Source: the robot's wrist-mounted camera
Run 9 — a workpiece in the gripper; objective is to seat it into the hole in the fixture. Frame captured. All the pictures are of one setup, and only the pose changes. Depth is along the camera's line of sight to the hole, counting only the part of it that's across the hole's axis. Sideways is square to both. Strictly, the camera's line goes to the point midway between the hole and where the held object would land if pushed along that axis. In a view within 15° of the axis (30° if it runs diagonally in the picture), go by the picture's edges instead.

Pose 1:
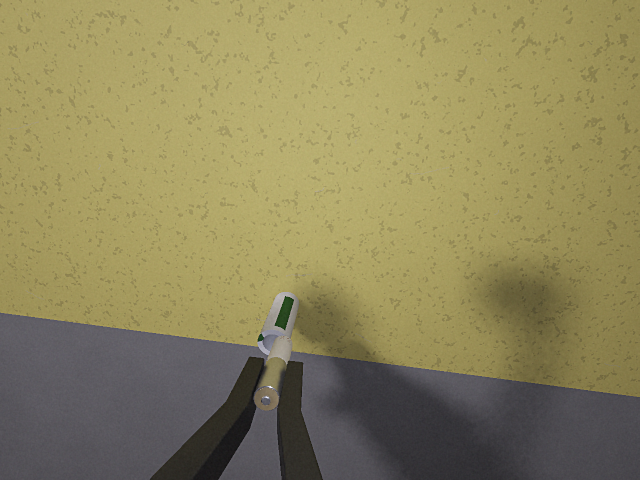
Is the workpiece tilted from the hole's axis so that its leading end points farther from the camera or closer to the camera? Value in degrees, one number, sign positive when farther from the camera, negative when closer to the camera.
12.0

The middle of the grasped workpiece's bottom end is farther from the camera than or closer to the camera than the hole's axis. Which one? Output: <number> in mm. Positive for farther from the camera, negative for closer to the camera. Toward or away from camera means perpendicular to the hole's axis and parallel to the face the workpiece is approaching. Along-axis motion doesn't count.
-2

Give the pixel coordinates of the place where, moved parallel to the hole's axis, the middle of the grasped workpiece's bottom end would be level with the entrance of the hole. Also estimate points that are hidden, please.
[283, 343]

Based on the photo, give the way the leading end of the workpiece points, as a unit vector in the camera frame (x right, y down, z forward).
[0.02, -0.11, 0.99]

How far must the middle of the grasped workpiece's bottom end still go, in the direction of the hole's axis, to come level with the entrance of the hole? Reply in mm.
1 mm

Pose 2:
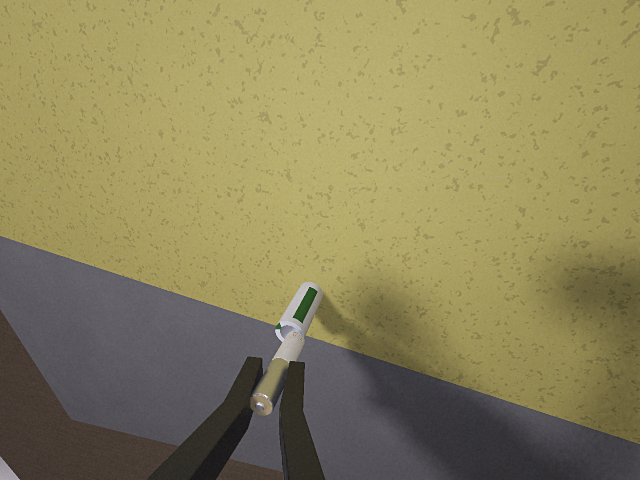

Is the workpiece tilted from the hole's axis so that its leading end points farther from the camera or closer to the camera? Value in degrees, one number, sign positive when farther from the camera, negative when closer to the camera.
8.6

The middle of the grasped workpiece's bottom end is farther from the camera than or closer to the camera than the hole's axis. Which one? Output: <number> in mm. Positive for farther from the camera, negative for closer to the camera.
-5

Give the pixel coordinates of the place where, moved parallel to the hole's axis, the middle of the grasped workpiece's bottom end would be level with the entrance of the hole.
[299, 331]

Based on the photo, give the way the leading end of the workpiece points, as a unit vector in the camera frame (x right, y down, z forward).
[0.23, -0.25, 0.94]

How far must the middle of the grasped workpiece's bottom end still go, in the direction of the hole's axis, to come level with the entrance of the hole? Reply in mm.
7 mm

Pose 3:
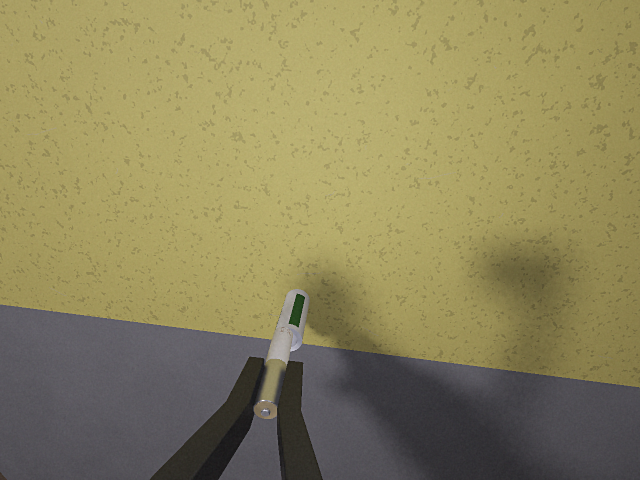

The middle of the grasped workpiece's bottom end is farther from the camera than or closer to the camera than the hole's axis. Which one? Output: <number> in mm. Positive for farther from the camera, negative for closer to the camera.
-12

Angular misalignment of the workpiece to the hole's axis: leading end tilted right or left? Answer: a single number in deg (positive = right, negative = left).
-1.9

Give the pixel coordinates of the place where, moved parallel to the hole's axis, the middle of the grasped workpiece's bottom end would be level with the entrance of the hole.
[286, 322]

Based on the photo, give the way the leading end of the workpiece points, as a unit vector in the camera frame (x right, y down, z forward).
[0.03, -0.37, 0.93]

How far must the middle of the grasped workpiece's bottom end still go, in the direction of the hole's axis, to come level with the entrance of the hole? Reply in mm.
10 mm

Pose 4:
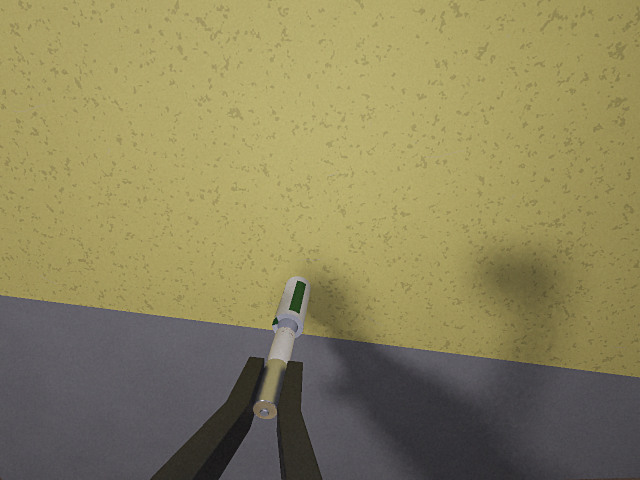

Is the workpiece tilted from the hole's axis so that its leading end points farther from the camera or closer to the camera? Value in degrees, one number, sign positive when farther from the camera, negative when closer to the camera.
0.0

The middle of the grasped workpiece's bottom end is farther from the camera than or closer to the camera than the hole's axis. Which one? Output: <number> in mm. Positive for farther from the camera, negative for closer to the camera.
0

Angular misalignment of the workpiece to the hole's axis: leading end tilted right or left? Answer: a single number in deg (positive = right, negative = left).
0.0

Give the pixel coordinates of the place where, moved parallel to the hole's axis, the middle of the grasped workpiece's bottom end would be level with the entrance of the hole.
[287, 326]

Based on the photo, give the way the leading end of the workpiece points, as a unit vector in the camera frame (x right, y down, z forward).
[0.07, -0.36, 0.93]

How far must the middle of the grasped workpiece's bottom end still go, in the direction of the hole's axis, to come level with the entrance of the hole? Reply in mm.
6 mm

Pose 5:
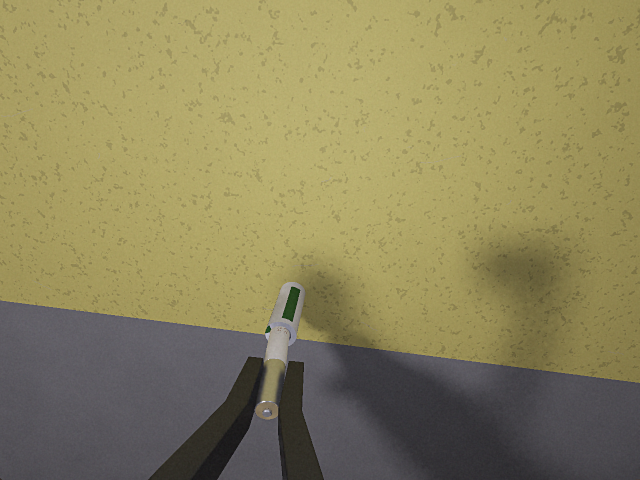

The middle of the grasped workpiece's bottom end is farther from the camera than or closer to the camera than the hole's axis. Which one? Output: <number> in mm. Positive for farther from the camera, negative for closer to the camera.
-4

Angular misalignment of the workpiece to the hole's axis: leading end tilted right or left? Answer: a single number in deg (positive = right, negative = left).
-5.2

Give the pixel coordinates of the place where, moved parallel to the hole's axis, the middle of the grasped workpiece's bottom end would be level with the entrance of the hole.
[280, 329]

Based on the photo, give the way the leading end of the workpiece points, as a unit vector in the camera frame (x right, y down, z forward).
[-0.02, -0.38, 0.92]

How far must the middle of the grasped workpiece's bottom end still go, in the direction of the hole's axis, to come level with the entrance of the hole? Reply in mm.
3 mm

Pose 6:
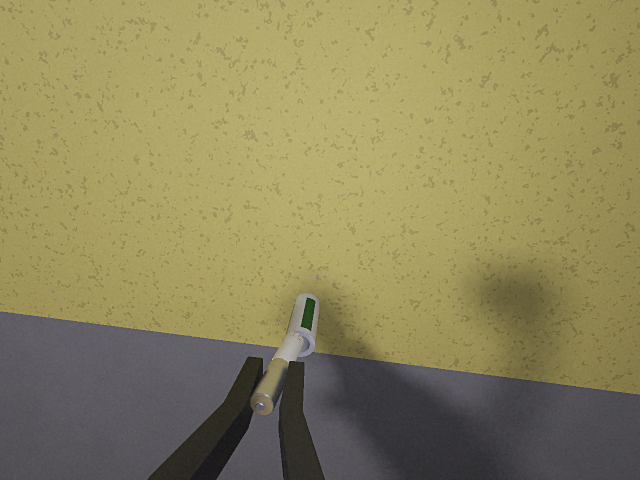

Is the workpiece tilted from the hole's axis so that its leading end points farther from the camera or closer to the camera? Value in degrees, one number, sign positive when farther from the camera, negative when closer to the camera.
2.5

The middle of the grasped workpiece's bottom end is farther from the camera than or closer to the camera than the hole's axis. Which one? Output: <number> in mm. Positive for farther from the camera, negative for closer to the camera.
-5

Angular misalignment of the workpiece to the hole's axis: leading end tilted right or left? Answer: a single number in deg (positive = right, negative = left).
9.2

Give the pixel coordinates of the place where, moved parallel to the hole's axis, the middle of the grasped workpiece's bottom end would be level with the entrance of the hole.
[295, 335]

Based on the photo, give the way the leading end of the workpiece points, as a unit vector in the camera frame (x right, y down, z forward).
[0.21, -0.23, 0.95]

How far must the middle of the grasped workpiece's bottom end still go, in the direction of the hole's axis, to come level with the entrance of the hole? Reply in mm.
4 mm
